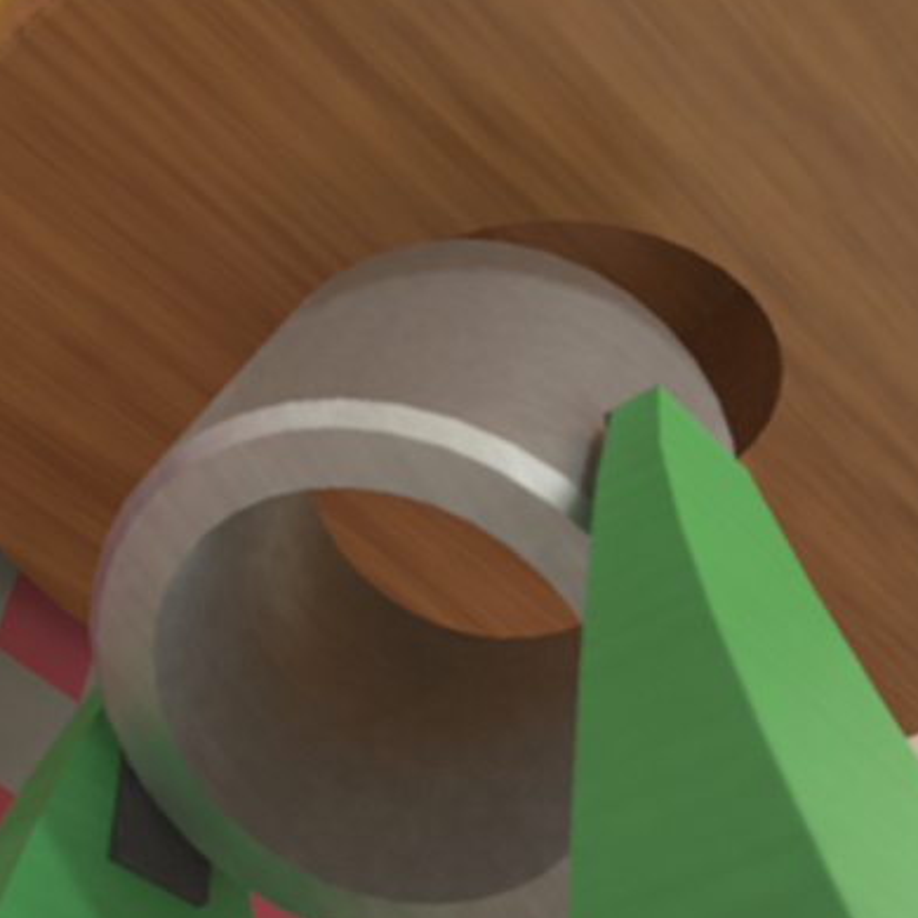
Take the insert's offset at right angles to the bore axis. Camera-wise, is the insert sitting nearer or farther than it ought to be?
nearer

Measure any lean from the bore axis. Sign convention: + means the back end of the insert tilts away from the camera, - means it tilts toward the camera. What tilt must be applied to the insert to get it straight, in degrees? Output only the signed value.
+24.1

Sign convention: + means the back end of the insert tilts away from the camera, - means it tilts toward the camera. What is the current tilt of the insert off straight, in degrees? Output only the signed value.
-24.1

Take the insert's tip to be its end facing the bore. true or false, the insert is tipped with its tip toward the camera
false

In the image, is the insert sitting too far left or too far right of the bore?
Left

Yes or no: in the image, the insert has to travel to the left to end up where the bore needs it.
No

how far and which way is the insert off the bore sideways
6.1 mm left

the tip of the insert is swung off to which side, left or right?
right

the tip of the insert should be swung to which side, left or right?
left
